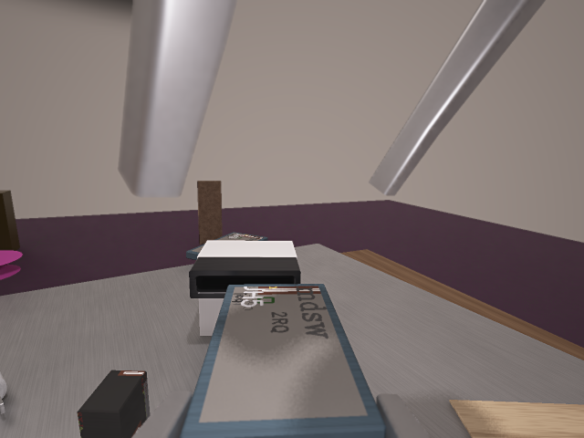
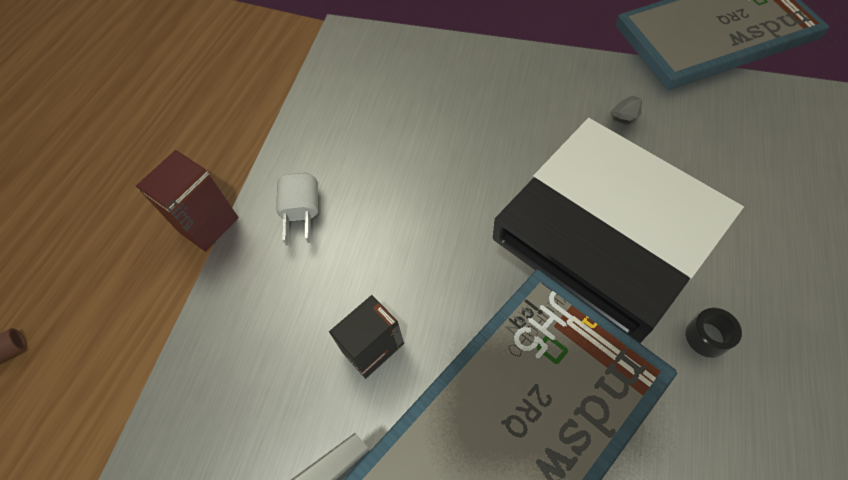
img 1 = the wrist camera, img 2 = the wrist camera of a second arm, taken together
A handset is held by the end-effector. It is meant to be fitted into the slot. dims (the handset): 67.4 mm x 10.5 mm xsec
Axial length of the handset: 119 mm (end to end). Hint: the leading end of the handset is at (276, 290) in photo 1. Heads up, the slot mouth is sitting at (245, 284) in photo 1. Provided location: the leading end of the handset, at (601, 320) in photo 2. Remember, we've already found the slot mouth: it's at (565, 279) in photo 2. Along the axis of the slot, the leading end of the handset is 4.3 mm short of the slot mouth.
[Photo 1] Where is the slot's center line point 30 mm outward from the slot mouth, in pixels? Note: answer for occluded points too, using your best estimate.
(243, 305)

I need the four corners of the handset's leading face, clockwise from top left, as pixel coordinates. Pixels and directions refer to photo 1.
(229, 285), (322, 284), (322, 295), (229, 296)

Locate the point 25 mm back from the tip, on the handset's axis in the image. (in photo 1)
(277, 307)

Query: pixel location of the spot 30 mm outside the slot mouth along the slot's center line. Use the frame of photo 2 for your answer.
(522, 330)

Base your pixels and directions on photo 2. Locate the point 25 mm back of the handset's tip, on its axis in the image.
(566, 364)

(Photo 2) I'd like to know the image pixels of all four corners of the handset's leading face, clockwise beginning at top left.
(539, 269), (676, 369), (669, 376), (537, 277)

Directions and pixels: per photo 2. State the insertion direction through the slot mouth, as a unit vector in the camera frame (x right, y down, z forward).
[0.67, -0.67, 0.32]

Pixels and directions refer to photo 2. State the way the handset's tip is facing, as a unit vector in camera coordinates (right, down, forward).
[0.68, -0.65, 0.34]

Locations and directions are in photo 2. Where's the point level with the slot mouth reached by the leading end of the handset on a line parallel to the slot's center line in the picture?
(607, 313)

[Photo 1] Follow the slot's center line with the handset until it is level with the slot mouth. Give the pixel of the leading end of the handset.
(276, 287)

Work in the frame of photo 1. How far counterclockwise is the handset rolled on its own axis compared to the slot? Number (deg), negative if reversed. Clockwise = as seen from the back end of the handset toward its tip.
+1

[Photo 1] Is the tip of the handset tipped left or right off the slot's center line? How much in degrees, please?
Right, 1 degree

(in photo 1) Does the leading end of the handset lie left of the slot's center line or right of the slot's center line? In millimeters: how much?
Right, 21.7 mm

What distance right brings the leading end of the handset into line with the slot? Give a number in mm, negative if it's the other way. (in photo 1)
-21.7

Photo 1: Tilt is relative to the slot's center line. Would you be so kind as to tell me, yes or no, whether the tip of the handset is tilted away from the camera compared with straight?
Yes

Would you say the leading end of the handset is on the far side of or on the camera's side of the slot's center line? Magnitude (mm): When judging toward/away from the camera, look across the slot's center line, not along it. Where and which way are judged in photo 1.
Far side, 2.6 mm

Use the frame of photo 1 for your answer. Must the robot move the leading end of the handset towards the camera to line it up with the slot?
Yes
